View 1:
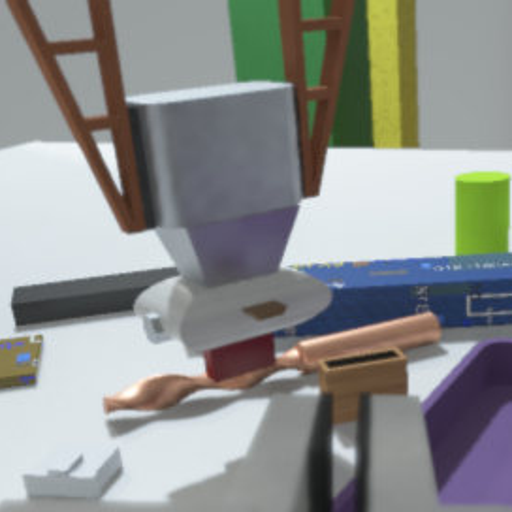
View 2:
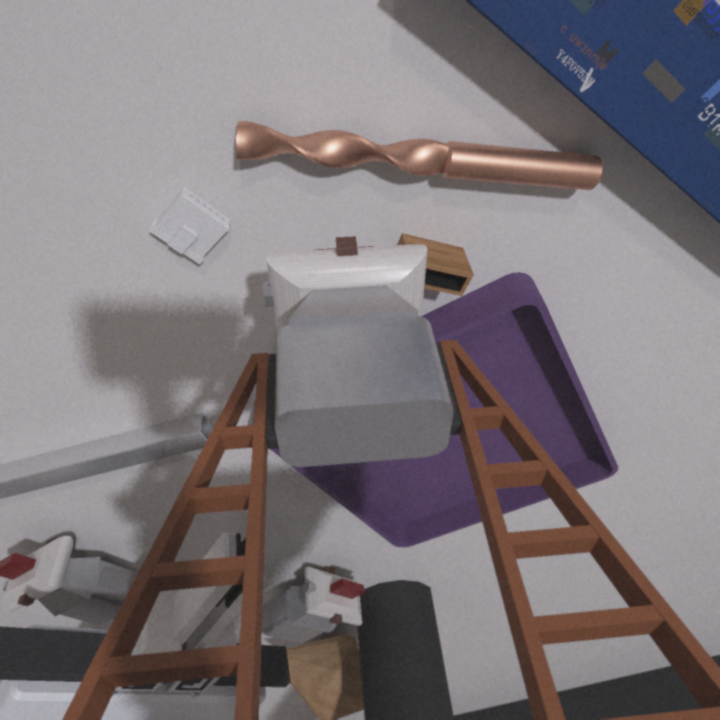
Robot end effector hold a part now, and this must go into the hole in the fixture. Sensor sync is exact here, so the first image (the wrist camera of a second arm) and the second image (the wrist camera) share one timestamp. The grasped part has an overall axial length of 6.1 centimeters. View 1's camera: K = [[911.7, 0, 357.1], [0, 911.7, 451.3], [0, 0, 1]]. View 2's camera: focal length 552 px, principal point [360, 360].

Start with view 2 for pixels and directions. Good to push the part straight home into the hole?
No. Roll the part 19° clockwise, as seen from its tail end. Shift the part 24 mm right and 16 mm away from the camera. Then slide it straight in.
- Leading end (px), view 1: [242, 371]
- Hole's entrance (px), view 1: [361, 359]
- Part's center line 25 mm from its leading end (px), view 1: [229, 266]
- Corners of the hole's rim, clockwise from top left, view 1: [323, 361], [393, 349], [400, 357], [329, 369]
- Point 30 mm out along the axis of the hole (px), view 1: [354, 234]
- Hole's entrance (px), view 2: [436, 278]
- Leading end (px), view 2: [343, 253]
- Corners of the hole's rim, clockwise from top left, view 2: [411, 264], [467, 277], [459, 292], [404, 280]
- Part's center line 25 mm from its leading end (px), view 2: [350, 313]
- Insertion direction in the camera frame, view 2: [-0.09, -0.71, 0.70]
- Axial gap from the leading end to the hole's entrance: 1 mm
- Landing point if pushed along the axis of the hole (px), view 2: [343, 251]
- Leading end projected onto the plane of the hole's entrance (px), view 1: [242, 375]
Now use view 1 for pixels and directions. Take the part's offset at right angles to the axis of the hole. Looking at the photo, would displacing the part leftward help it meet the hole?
No
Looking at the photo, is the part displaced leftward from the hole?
Yes
